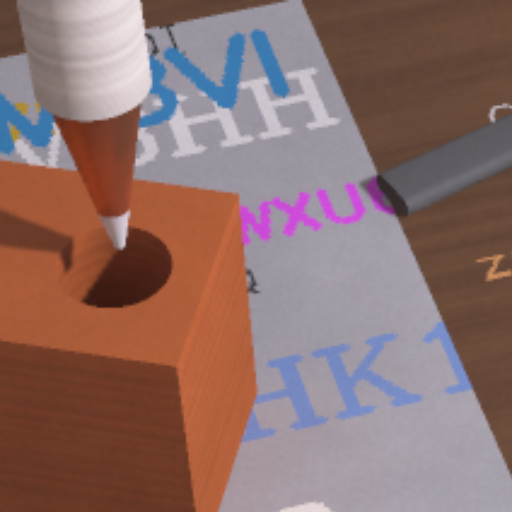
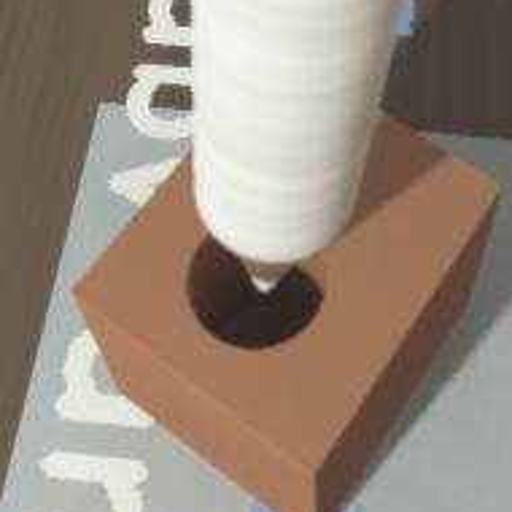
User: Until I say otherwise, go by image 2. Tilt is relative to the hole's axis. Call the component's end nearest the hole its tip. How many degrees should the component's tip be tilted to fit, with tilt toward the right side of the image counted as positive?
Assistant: 5°

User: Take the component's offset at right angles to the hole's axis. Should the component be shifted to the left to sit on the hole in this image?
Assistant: Yes

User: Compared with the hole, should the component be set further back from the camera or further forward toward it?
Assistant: Further back
